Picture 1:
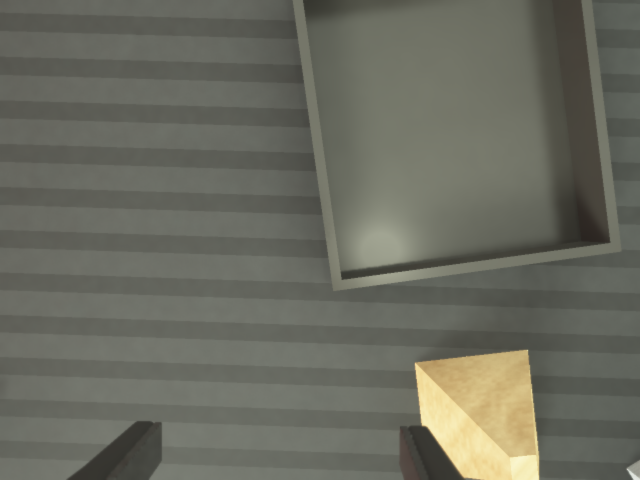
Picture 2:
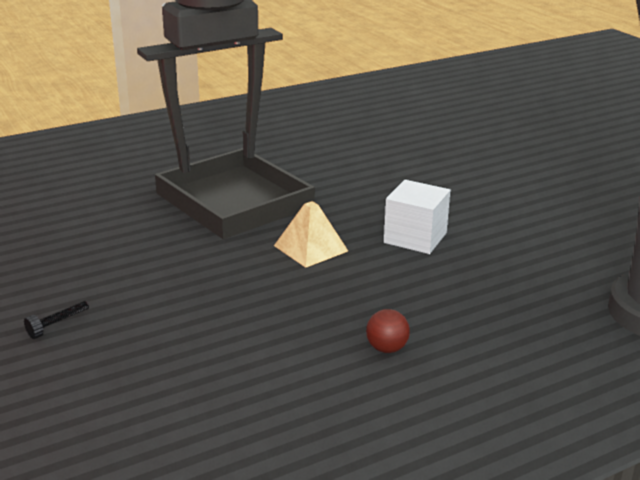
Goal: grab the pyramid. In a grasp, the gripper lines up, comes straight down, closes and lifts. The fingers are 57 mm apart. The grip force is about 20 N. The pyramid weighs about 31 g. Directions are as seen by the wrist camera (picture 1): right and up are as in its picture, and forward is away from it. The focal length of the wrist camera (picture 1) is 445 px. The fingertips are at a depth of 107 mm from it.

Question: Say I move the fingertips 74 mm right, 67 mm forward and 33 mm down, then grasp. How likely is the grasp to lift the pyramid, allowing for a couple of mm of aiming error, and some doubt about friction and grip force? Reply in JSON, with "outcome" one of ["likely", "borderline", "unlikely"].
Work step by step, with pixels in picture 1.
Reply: Open fingertips: [411, 446] and [557, 449]
Their height above the table: 29 mm
Way in: clear.
The fingers overlap it by 19 mm from their tips.
Width at the pads: 25 mm
Once gripped, the pads press on it about 25° from head-on.
Weight: about 31 g
Center of mass: [488, 425], 3 mm horizontally from the middle of where it's gripped
The pads can hold that.
Answer: {"outcome": "likely"}
